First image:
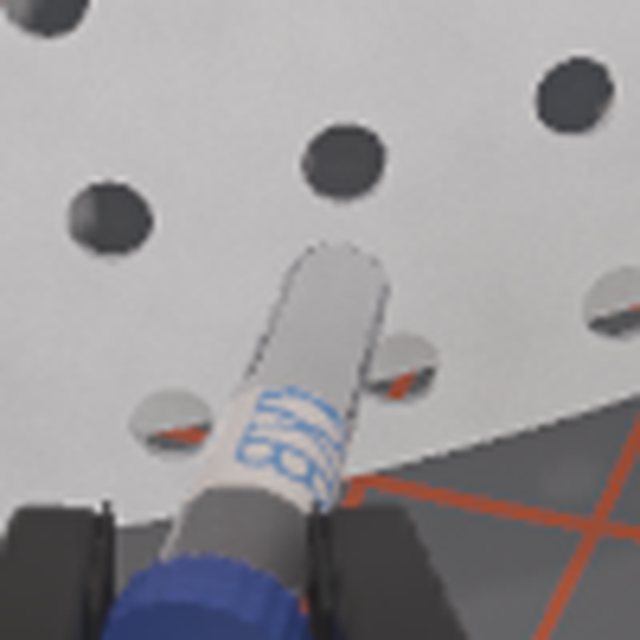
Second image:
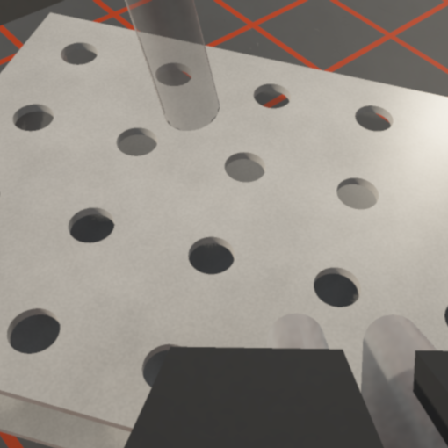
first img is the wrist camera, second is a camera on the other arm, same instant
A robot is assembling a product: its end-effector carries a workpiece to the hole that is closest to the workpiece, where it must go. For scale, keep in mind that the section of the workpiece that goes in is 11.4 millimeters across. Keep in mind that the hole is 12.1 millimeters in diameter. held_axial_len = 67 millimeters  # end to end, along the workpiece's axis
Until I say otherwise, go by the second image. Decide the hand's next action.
Tilt the workpiece's back end 13° right and 4° toward the camera, pivoting on its leading end. Shift the workpiece 4.0 mm right and 2.4 mm toward the camera. Then guide it straight in.
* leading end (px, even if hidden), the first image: (337, 286)
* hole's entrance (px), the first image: (345, 164)
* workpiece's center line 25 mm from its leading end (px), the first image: (299, 397)
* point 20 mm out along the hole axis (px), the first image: (359, 211)
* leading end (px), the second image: (193, 114)
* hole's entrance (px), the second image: (211, 255)
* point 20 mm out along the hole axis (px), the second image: (212, 204)
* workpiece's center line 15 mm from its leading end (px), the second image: (174, 49)
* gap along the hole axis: 45.1 mm
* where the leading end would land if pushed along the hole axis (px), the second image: (195, 247)
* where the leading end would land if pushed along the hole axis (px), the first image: (310, 166)
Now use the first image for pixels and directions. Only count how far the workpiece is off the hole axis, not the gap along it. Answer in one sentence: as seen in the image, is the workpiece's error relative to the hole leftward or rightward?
Its error is leftward.
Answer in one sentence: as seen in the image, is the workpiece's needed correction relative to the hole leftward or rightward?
Its needed correction is rightward.
